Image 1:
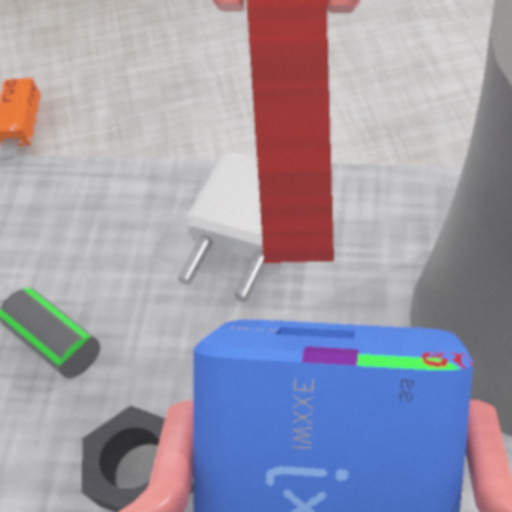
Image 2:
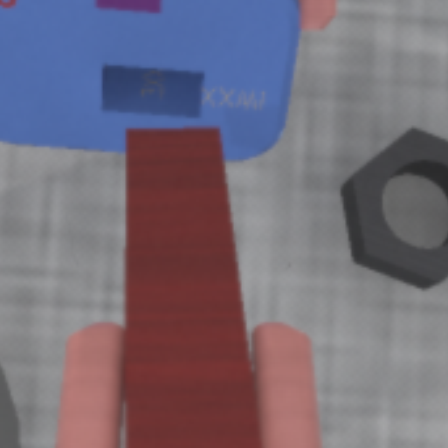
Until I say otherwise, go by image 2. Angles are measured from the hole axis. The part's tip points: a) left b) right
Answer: a

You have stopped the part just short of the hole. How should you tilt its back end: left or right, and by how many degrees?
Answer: Left, 3°

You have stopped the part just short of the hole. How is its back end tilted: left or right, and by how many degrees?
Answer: Right, 3°

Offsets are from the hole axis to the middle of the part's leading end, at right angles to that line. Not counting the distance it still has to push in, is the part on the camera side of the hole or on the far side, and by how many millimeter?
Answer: On the camera side, 1 mm.

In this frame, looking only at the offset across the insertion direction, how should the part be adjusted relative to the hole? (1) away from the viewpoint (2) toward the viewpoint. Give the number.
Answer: 1

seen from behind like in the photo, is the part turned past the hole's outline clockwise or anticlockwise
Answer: anticlockwise

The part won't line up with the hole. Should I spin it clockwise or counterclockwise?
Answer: Spin it 4° clockwise.

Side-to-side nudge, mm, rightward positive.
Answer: -3 mm

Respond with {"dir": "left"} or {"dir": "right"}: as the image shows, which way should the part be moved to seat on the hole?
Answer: {"dir": "left"}

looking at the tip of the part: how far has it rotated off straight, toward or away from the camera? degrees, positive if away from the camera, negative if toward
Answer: +9°
